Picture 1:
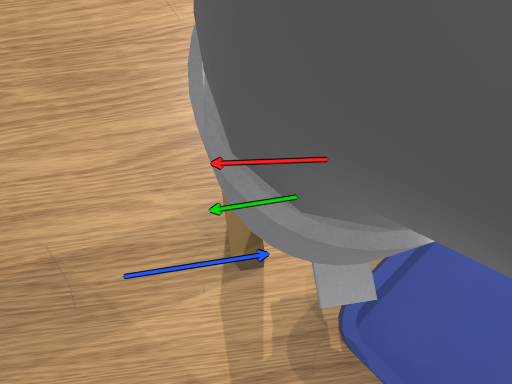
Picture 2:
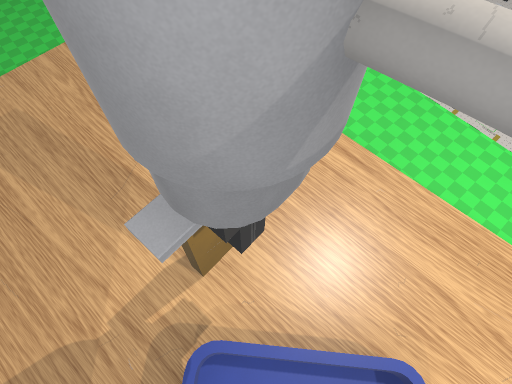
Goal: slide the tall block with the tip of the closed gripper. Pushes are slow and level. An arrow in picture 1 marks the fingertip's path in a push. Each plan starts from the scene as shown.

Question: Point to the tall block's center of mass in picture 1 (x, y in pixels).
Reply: (243, 219)

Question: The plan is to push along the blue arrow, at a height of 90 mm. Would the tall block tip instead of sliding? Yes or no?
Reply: Yes

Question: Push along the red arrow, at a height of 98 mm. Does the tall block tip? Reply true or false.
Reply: true
